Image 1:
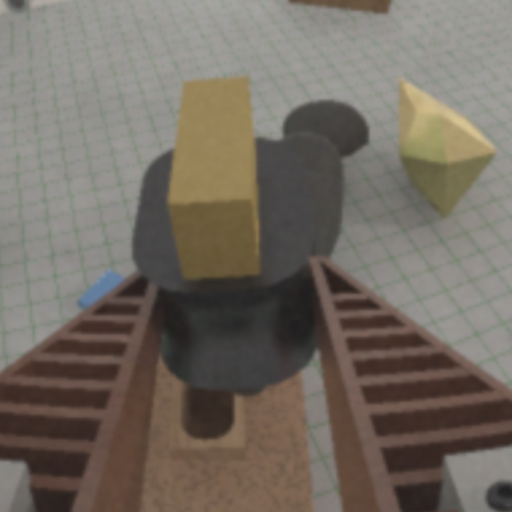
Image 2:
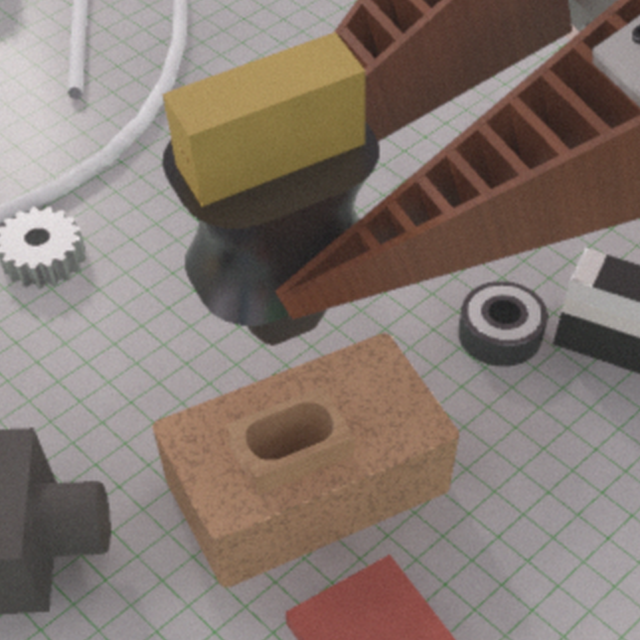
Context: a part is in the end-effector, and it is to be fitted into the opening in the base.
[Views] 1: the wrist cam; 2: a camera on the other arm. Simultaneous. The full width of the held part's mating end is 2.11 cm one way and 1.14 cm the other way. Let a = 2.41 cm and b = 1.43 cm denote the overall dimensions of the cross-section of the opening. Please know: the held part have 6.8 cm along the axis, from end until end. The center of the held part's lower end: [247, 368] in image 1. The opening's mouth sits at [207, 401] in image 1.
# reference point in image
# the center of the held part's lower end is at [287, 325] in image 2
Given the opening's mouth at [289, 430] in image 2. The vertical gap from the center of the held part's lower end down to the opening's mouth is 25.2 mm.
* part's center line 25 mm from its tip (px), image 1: [237, 299]
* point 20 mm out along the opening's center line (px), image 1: [200, 360]
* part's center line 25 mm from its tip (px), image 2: [280, 251]
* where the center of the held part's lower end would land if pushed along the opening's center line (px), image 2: [291, 392]
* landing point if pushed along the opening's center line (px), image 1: [252, 419]
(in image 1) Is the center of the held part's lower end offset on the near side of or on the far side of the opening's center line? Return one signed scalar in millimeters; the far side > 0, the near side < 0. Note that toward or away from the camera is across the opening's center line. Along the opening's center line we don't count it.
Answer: -7.4
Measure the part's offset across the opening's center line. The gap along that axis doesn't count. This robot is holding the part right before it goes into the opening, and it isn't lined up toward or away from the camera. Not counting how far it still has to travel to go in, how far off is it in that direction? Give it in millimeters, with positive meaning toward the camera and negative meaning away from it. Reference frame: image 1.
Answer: +7.4 mm
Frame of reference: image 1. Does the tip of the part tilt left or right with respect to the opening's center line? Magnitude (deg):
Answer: 2.3° right
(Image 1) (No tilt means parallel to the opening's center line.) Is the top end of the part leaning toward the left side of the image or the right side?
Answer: Left side
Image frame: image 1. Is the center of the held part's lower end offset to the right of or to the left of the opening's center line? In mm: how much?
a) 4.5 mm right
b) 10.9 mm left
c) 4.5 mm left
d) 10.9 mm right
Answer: d
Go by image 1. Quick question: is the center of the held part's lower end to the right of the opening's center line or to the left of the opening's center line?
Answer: right
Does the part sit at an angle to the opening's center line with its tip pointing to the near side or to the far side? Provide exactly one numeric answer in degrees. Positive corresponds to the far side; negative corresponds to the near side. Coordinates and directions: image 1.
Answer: -3.0
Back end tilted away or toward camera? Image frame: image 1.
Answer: away
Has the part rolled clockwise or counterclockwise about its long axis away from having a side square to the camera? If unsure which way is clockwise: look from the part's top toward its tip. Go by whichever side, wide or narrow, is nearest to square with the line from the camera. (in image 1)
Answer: clockwise
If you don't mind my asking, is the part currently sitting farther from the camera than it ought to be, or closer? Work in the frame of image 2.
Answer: farther
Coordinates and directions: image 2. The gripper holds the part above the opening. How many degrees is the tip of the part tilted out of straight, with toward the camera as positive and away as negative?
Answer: -3.5°
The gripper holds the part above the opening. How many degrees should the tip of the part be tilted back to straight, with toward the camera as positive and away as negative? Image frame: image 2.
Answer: +3.5°
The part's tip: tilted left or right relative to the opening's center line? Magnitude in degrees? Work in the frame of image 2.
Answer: 1.5° right
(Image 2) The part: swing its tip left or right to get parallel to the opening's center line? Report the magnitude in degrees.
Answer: 1.5° left
